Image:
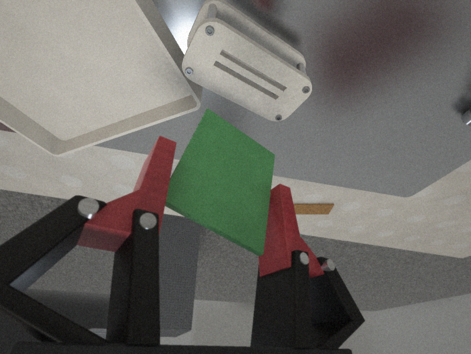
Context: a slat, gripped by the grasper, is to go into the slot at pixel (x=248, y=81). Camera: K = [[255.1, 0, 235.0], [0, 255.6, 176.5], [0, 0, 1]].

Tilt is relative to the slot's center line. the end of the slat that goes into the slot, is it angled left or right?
right
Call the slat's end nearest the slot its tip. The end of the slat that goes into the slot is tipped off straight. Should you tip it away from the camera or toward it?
toward
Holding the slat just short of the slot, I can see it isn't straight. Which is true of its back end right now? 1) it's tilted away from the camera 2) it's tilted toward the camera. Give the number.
2
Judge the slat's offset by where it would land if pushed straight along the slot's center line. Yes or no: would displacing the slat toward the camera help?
Yes
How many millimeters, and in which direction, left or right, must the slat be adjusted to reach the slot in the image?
4.4 mm, right
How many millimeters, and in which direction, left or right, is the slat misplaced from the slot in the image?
4.4 mm, left
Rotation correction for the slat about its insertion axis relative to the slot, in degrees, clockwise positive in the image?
-2
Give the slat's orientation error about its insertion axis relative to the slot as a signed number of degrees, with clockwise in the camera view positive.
2°
